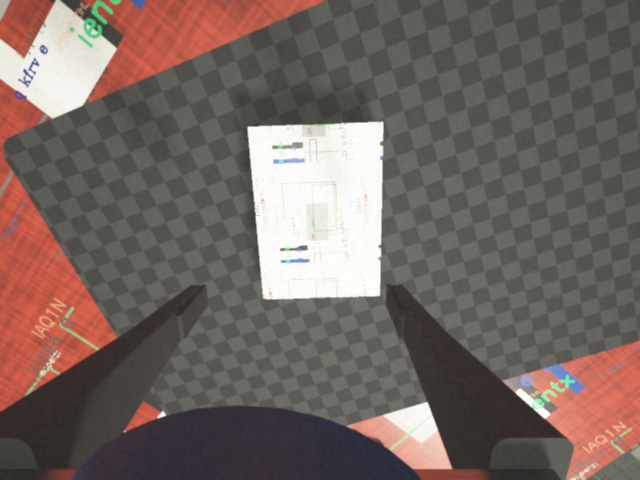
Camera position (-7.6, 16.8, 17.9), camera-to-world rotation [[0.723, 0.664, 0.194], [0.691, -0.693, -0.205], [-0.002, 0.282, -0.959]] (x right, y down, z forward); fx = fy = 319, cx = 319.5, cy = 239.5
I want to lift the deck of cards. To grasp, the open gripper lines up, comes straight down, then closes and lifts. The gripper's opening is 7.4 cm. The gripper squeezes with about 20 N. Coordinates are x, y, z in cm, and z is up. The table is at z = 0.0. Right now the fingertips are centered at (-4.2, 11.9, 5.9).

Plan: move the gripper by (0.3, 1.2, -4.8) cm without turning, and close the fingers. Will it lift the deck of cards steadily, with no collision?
Yes

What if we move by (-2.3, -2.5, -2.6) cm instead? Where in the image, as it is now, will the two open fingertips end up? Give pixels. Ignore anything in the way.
(158, 276) and (307, 275)

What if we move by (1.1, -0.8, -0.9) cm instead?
(223, 312) and (386, 312)

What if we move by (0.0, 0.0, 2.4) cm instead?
(184, 325) and (399, 325)
